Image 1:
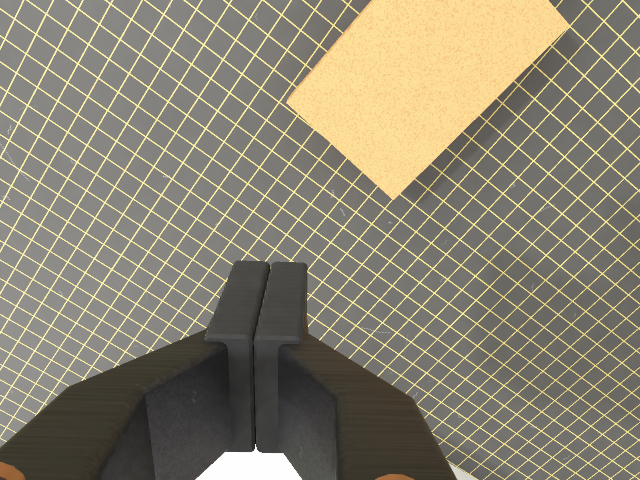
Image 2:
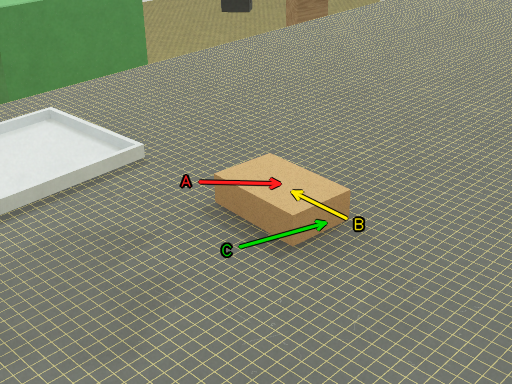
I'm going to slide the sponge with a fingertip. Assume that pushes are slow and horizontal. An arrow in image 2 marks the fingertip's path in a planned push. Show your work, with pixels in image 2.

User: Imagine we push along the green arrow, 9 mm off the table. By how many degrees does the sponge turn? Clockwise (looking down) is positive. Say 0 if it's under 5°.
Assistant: Center of mass: (280, 196)
Path: (240, 246) to (325, 223)
Looking along the push, its line passes 50 mm right of the center of mass.
Pushing on the right turns it counterclockwise.
Answer: -34
